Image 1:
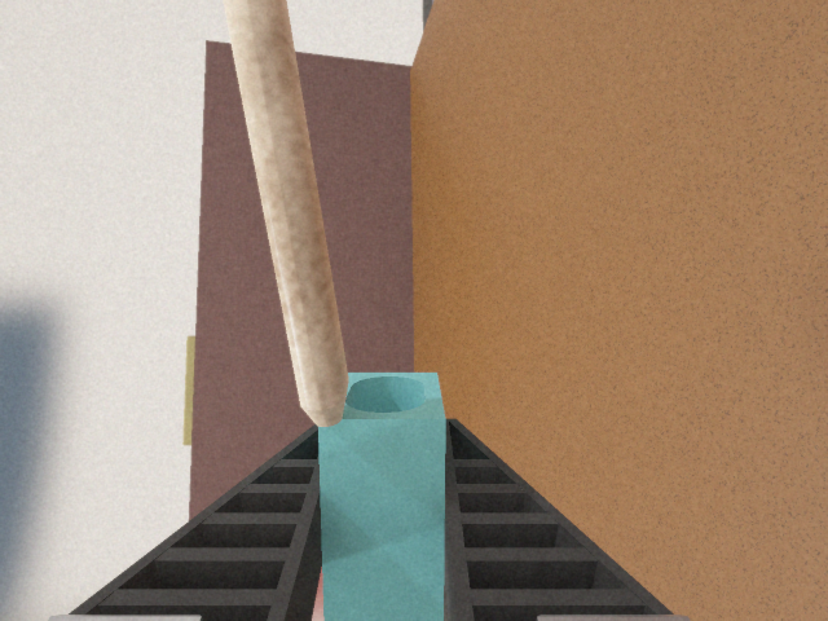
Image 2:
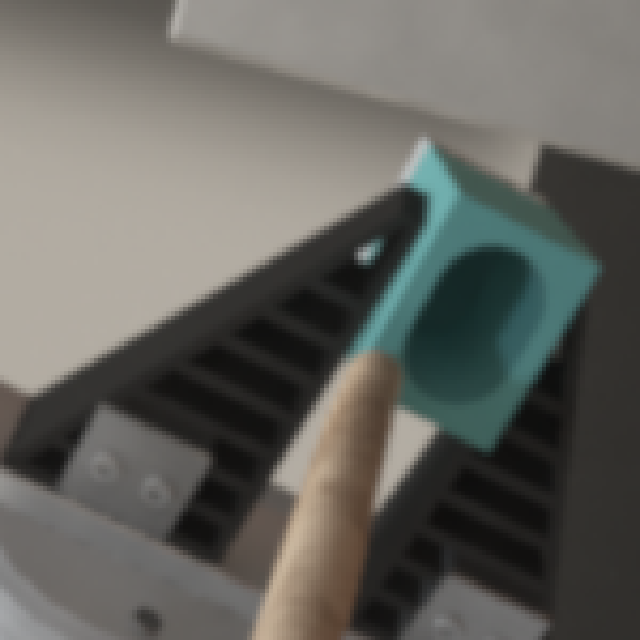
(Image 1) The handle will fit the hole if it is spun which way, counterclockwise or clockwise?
clockwise

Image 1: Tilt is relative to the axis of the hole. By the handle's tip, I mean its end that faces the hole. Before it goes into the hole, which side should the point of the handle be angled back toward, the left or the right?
It should be angled back toward the left.

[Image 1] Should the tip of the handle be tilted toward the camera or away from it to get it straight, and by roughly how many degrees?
Toward the camera, 4.6°

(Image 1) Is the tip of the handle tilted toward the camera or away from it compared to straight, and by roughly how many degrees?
Away from the camera, 4.6°

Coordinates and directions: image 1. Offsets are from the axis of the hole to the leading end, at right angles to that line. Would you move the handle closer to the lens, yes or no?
No

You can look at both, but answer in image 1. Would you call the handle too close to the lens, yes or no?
Yes

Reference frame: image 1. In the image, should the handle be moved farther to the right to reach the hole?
Yes
